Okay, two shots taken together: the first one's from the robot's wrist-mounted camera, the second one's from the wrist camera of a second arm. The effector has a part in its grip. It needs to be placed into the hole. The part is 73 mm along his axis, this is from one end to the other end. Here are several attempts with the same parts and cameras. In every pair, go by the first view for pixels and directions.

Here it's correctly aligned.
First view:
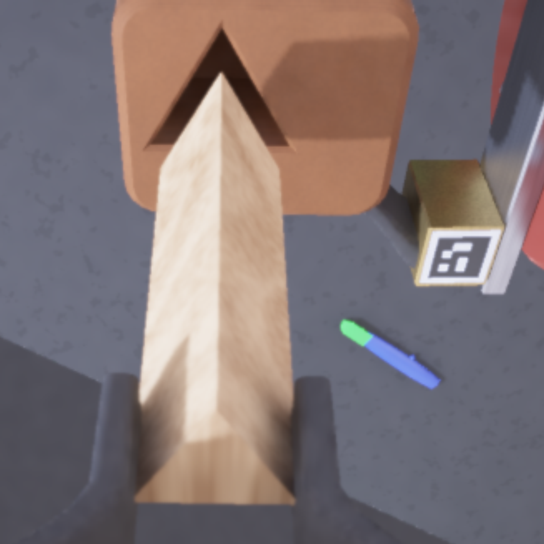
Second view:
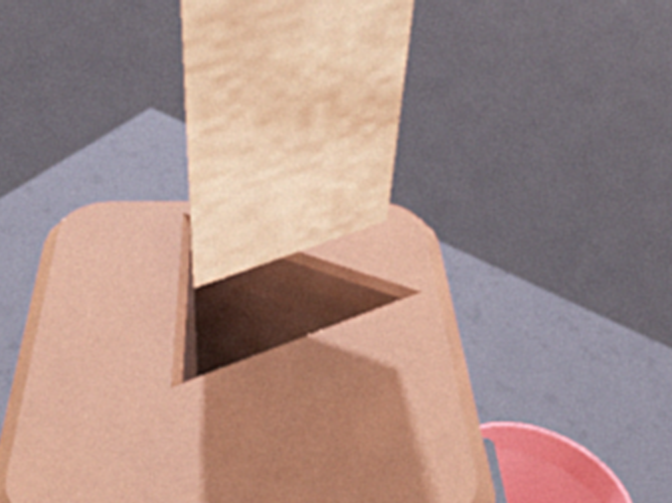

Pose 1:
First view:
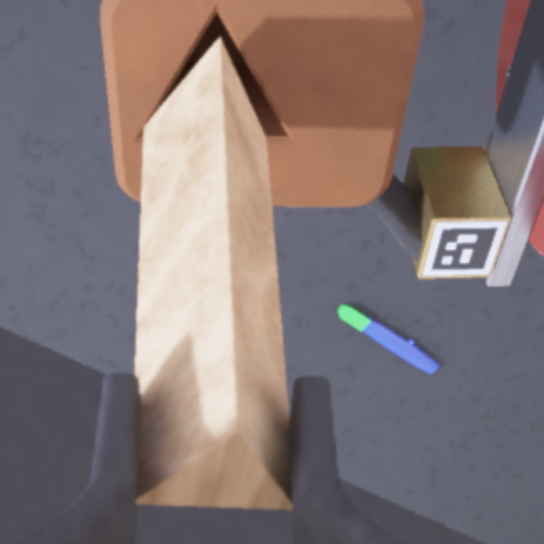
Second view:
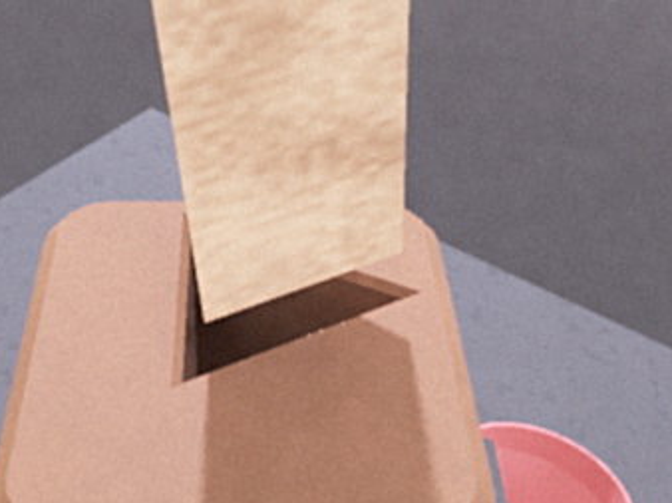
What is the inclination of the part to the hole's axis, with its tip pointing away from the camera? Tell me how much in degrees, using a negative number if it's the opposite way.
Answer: -6
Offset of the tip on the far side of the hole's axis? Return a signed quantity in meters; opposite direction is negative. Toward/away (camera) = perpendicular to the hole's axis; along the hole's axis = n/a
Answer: -0.0021
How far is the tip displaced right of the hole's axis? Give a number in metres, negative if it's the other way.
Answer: -0.0010
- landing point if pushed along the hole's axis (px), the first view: (210, 89)

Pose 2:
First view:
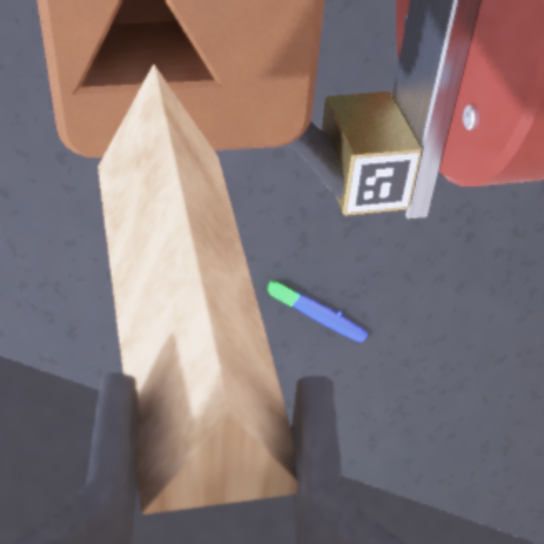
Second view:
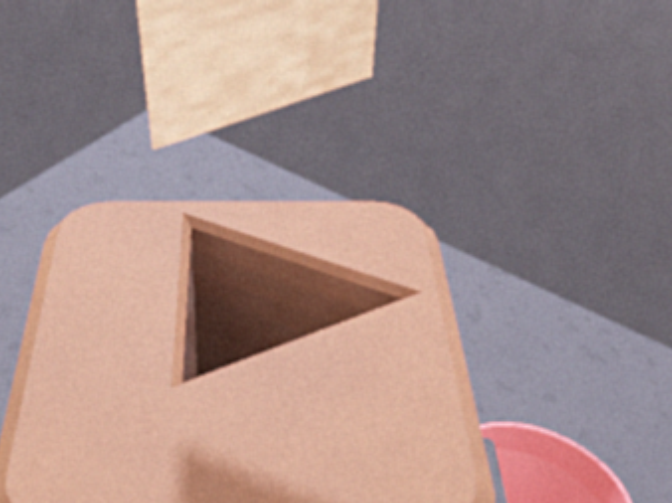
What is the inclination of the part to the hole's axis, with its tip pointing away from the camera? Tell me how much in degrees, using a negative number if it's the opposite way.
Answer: -2
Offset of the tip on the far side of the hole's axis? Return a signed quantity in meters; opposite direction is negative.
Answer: 0.0029
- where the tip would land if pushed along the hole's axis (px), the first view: (148, 63)
